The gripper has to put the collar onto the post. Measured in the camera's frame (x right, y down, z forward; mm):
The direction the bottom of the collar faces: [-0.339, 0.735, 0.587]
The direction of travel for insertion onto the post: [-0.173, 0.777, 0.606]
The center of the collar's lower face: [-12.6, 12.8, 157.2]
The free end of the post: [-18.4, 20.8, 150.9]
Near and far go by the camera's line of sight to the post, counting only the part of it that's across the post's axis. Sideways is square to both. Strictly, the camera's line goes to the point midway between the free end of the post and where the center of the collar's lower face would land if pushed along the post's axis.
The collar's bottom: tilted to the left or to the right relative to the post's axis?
left
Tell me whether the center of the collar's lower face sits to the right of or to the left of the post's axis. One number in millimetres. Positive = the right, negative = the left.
4.9
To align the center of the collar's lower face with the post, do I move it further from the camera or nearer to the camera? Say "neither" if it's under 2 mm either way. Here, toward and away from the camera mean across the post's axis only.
nearer
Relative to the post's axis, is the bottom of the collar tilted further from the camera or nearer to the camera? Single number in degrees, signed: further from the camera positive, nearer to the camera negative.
0
